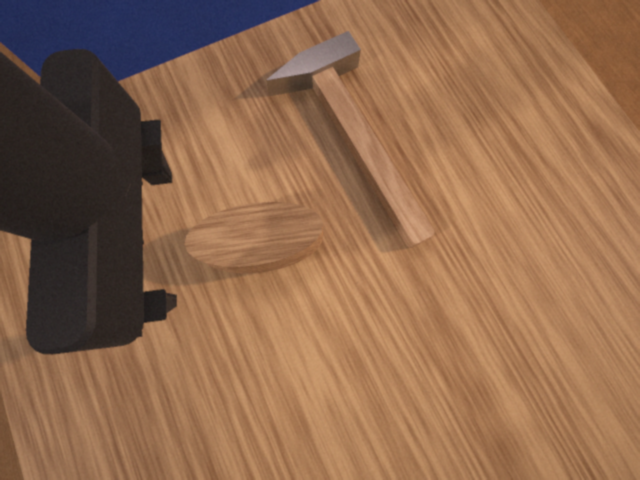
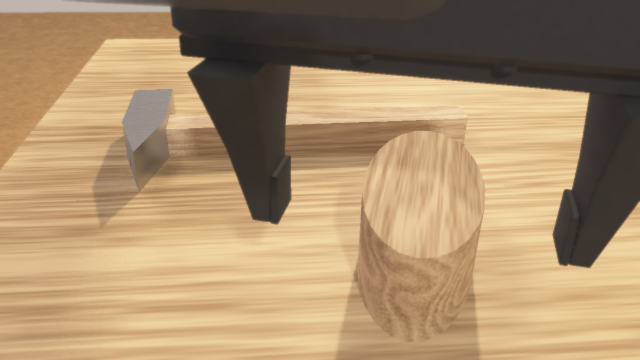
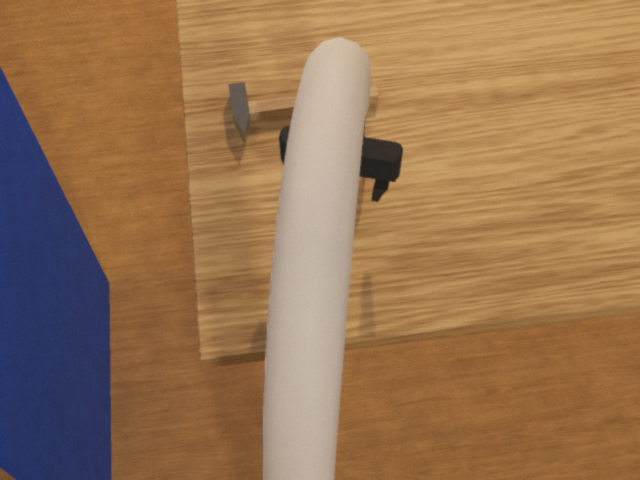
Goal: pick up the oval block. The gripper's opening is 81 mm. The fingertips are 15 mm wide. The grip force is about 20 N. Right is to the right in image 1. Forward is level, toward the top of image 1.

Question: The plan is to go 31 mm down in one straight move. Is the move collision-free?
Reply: Yes
